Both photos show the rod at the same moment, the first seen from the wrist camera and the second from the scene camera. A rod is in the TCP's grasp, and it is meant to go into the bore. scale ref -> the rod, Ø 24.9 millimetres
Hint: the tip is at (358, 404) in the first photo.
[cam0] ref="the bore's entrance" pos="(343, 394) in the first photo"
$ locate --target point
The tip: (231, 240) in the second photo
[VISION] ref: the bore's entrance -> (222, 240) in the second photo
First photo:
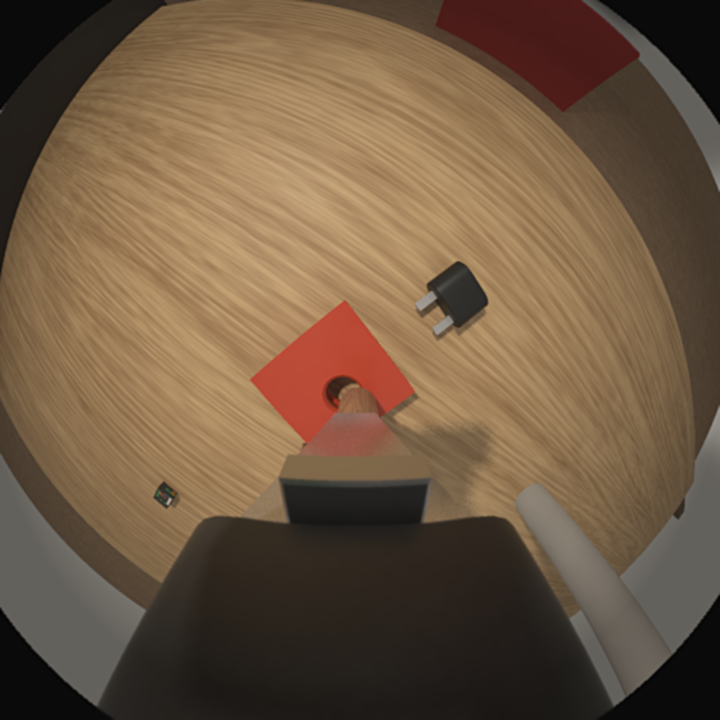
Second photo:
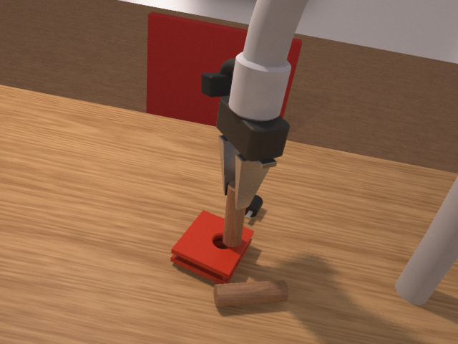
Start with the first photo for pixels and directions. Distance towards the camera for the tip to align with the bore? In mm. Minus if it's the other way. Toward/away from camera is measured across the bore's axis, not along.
+5.8

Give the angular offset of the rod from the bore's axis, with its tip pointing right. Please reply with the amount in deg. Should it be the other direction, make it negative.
+2

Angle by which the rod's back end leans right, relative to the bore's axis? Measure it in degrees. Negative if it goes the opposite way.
-2

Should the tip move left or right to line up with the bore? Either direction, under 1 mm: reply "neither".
Left

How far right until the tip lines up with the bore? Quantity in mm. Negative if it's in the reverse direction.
-10.6
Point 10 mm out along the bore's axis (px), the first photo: (342, 400)
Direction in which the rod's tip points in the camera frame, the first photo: [0.02, -0.13, 0.99]
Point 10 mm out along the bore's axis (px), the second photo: (223, 235)
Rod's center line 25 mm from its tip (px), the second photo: (233, 225)
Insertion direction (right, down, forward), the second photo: [-0.15, 0.81, 0.57]
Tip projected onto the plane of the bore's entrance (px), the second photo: (231, 242)
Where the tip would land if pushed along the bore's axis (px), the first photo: (358, 403)
